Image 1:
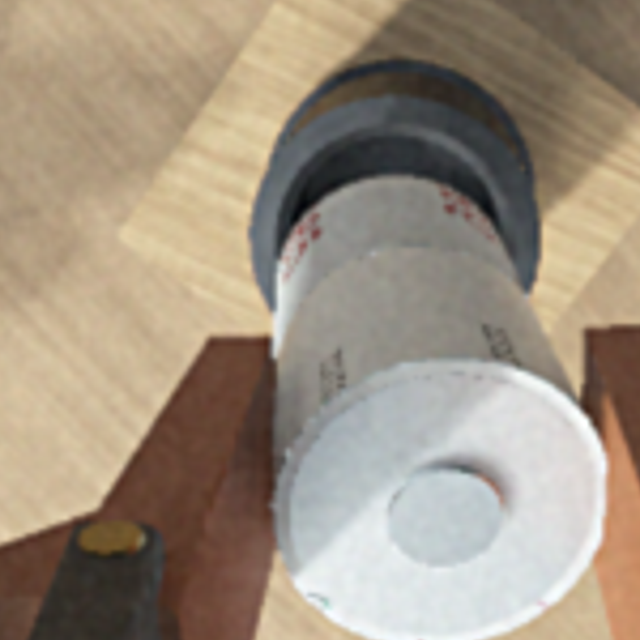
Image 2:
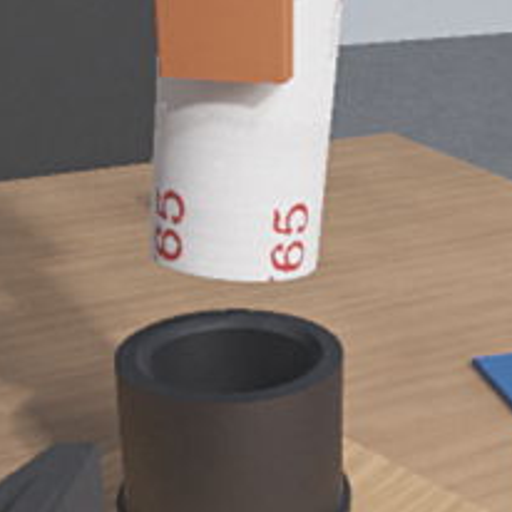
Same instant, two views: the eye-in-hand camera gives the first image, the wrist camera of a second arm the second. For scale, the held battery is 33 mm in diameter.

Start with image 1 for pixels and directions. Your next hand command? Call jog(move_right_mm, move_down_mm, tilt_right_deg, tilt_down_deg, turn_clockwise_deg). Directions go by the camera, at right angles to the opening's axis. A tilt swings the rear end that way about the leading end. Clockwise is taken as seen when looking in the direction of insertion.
jog(-0.3, -1.1, -6, -4, 0)
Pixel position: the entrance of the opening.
x=394, y=243
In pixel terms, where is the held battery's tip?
x=393, y=287
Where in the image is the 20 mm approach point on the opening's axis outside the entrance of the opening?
x=391, y=279
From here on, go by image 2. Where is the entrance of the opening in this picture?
x=230, y=351
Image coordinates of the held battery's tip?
x=233, y=258
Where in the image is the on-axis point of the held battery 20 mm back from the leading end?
x=240, y=159
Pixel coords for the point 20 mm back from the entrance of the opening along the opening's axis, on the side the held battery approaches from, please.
x=227, y=260
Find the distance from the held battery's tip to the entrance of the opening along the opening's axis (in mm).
20.4 mm
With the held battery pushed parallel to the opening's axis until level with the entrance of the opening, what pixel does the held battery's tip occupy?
x=236, y=351
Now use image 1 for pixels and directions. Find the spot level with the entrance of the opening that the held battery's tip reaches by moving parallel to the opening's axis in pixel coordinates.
x=396, y=250
